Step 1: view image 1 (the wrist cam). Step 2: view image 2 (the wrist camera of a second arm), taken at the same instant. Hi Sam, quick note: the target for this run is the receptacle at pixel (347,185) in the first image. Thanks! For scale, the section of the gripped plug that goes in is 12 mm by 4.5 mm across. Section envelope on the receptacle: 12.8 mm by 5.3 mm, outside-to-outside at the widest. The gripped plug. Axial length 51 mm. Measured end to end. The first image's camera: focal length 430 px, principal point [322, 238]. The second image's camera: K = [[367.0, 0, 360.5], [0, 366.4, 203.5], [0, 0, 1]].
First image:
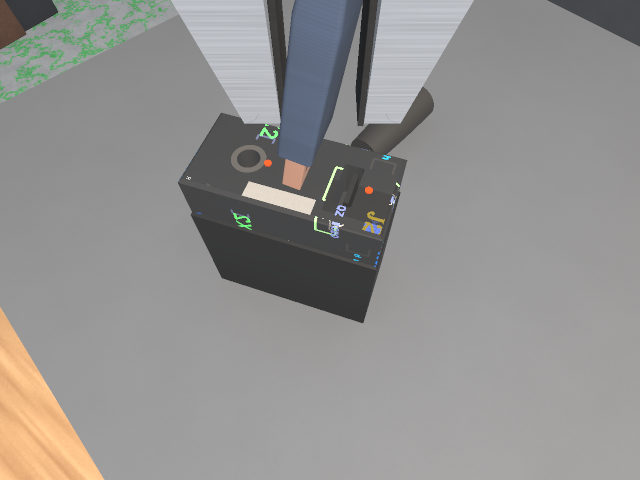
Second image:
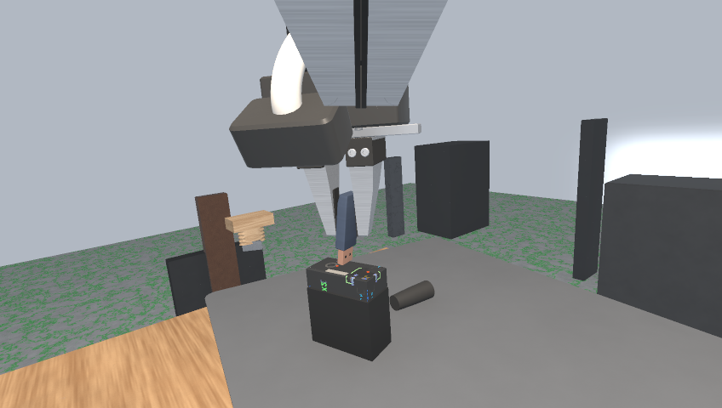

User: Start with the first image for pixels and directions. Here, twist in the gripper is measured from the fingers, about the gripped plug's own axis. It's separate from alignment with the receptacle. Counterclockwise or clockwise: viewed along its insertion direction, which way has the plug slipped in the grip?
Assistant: It has slipped clockwise in the grip.
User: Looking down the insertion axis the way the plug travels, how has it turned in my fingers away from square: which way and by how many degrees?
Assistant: Clockwise, 18.7 degrees
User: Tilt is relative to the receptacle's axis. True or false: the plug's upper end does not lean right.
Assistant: false
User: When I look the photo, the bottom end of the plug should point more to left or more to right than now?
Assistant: right
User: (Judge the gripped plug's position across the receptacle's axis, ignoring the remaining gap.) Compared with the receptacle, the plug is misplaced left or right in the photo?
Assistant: Left
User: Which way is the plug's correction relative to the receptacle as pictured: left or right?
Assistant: Right
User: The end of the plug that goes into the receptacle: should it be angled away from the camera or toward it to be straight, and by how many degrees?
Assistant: Toward the camera, 3.5°
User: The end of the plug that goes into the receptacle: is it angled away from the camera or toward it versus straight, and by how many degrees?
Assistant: Away from the camera, 3.5°
